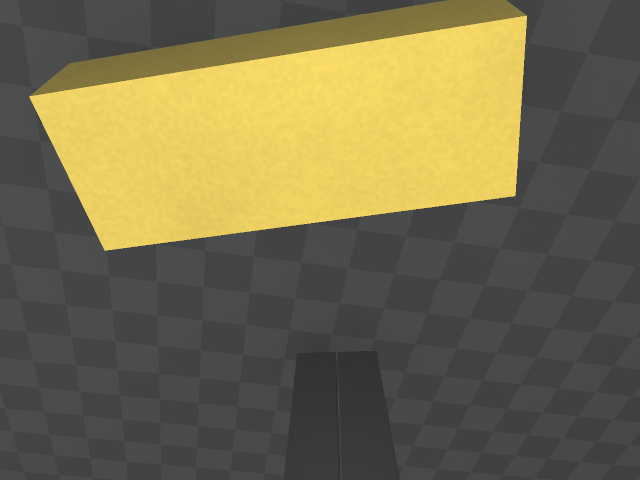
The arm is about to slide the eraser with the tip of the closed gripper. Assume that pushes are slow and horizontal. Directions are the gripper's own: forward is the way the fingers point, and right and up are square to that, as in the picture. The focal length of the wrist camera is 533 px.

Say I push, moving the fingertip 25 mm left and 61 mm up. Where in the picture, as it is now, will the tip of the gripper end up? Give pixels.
[123, 53]

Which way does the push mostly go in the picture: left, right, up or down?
up

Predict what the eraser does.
It slides, and turns clockwise by about 45° (seen from above).
